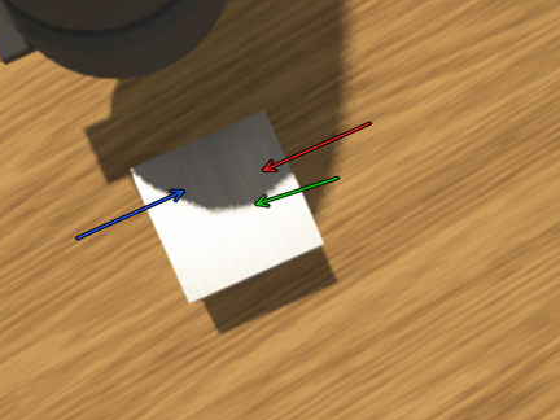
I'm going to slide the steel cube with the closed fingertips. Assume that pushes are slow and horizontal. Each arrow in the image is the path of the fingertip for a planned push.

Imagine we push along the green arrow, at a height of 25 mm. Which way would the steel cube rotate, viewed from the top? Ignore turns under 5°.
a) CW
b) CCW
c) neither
c
